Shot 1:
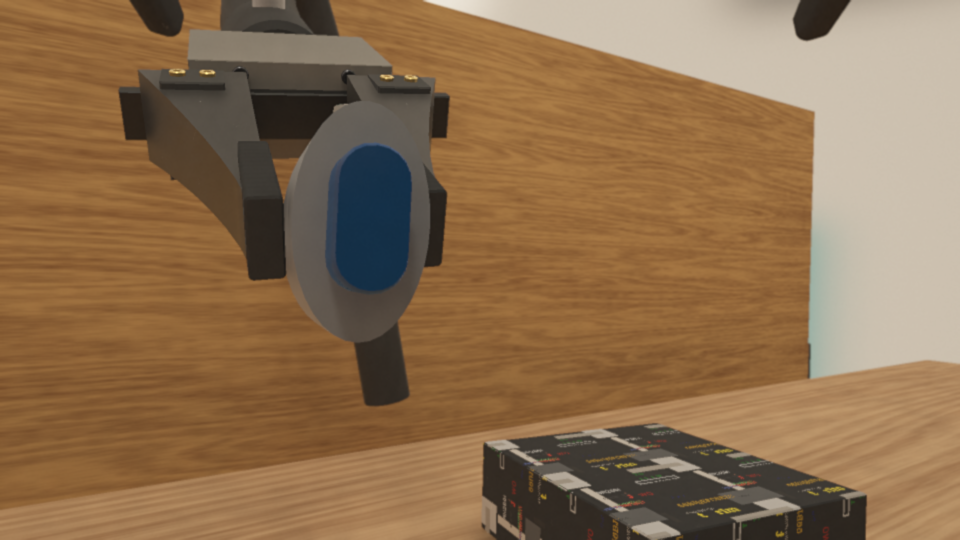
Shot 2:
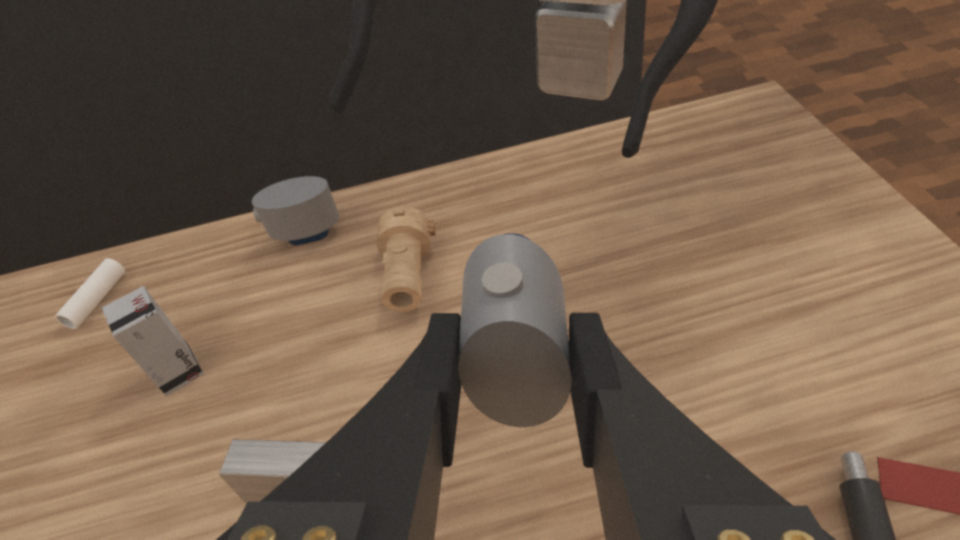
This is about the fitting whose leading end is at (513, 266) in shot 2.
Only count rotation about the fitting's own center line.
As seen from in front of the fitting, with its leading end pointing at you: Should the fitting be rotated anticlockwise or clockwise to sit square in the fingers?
anticlockwise
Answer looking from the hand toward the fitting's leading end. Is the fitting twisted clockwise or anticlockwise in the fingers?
anticlockwise
